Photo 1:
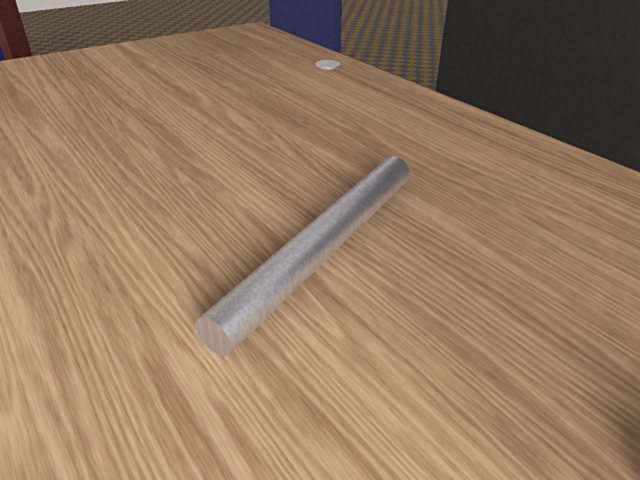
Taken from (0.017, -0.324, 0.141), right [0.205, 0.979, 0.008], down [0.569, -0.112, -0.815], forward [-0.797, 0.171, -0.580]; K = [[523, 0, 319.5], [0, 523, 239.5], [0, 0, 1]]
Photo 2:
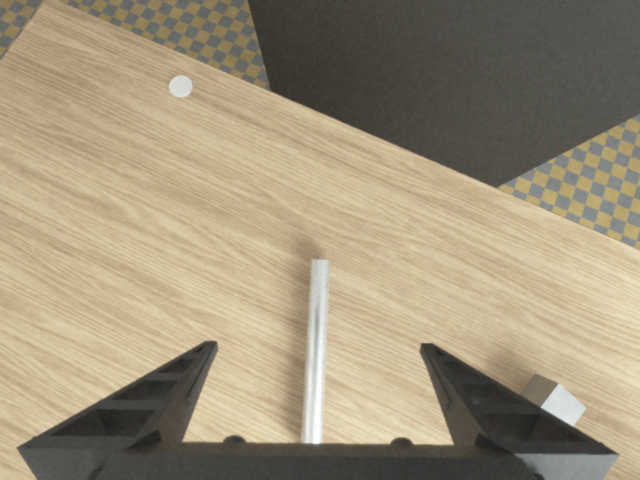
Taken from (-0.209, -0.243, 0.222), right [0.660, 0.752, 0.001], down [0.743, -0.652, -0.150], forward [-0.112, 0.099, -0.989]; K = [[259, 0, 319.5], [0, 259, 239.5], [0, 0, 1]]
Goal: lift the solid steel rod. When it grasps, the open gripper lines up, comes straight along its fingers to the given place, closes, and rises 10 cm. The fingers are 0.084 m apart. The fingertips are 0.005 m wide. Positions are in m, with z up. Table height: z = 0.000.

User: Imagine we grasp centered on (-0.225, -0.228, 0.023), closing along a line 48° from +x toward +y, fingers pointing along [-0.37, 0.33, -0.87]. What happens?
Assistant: The fingers miss it, and close on air.
